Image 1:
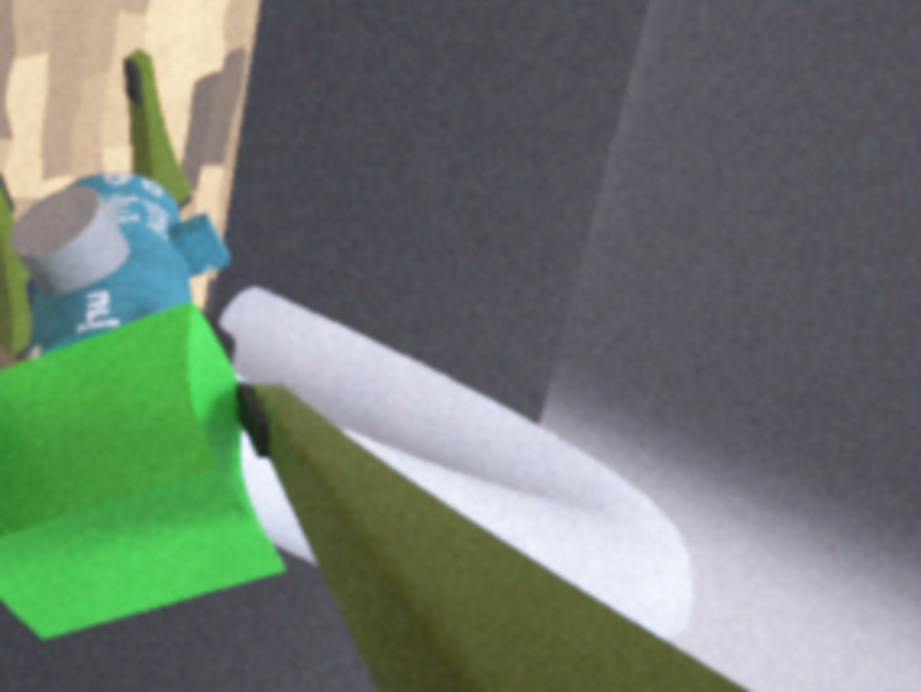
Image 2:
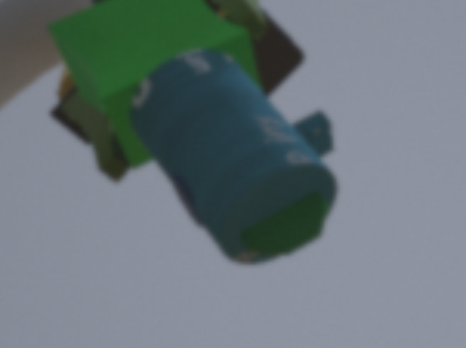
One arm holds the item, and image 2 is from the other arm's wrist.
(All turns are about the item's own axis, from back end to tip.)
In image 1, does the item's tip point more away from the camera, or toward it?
Away

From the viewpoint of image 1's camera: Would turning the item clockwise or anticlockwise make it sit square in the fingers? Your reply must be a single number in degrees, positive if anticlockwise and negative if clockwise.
-26

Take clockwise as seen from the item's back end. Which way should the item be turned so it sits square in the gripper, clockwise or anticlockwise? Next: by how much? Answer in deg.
26° clockwise

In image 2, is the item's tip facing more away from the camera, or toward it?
Toward

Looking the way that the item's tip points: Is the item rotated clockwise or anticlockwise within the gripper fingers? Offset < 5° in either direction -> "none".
Anticlockwise
